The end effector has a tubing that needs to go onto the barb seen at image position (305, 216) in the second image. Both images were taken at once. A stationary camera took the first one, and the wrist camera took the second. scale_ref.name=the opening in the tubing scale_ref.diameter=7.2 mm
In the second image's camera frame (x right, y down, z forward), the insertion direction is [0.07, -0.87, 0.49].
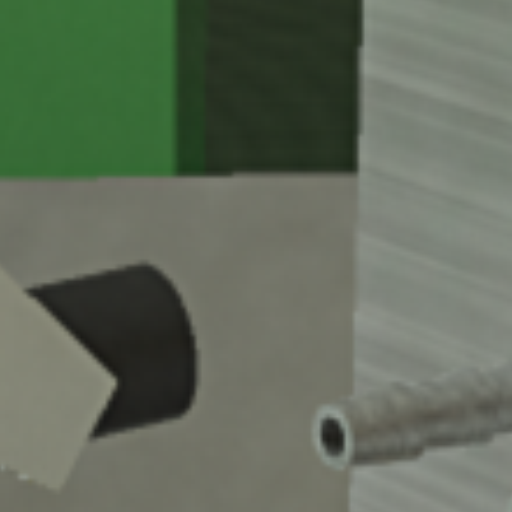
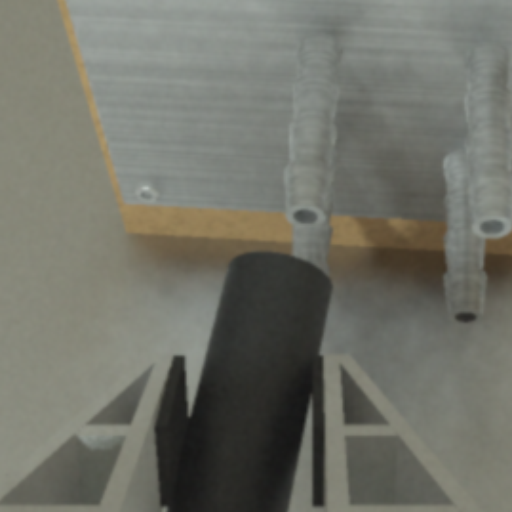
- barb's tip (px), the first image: (332, 437)
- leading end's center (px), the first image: (162, 340)
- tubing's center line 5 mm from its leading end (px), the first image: (104, 354)
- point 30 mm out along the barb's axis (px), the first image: (17, 505)
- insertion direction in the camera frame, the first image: [0.78, -0.19, 0.60]
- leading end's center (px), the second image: (280, 276)
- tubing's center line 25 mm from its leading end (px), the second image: (233, 486)
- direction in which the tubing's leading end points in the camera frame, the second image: [0.19, -0.89, 0.41]
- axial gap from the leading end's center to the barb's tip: 15.5 mm
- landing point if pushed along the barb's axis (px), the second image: (291, 168)
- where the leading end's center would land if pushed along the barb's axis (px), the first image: (322, 310)
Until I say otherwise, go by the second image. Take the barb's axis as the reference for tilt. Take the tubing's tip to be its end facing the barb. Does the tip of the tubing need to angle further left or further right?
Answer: Further left
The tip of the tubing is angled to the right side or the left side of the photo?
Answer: It is angled to the right side.
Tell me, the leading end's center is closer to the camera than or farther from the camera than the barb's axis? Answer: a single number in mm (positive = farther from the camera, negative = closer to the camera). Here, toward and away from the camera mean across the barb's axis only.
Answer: -10.1
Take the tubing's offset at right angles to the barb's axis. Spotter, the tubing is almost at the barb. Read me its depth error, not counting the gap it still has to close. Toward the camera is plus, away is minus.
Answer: +10.1 mm
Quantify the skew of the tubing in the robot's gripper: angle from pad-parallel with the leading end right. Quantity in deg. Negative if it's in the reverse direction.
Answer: 11
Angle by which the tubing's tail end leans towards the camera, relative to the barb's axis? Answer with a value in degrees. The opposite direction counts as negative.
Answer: -5
